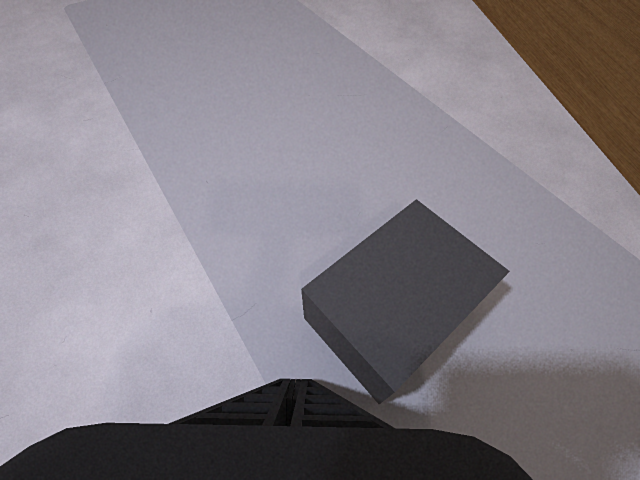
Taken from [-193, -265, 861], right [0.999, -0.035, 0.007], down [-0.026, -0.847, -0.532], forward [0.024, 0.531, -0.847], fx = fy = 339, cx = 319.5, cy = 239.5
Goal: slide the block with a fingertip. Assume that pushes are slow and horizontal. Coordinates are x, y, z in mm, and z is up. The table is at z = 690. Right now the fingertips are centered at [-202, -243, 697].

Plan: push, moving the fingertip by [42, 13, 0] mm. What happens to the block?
It slides, and turns counterclockwise by about 25° (seen from above).

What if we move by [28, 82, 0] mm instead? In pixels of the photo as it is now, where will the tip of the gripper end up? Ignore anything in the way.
[344, 239]

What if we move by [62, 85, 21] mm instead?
[411, 211]
